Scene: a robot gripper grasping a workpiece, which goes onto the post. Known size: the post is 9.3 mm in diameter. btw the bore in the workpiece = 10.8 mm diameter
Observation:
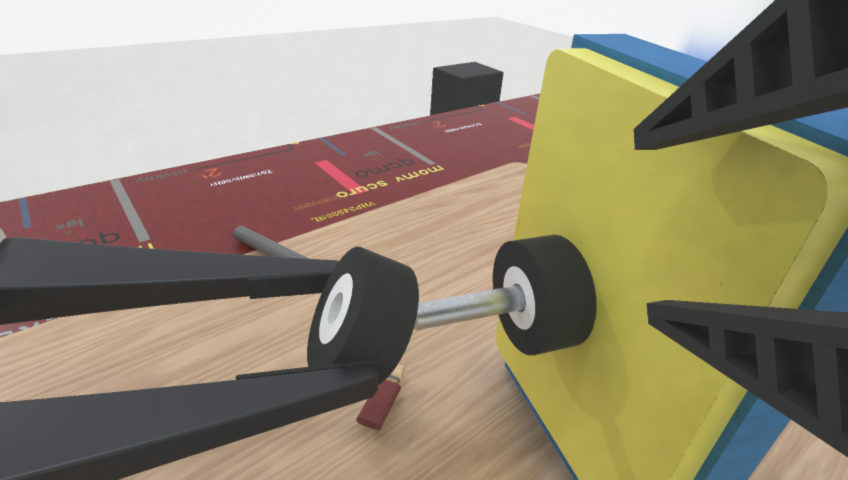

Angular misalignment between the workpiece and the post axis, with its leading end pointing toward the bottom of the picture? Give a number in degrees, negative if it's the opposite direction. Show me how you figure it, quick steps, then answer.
Leading end at (386, 325)
10 mm back along its center line: (359, 316)
If it were straight, that would be at (356, 330)
The difference has a component of 13.6 px toward the top of the picture
At about 3.07 px/mm, that's 13.6 / 3.07 = 4.4 mm
Its rear end leans asin(4.4 / 10) = 26° that way, so its leading end points toward the bottom of the picture
So: 26
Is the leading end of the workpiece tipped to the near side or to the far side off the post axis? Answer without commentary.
Far side
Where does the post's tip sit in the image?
(414, 317)
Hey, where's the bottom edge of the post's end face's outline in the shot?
(416, 330)
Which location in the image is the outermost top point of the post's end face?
(411, 303)
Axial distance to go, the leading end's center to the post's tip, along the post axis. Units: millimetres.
10.3 mm
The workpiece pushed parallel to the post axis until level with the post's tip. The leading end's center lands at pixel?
(415, 319)
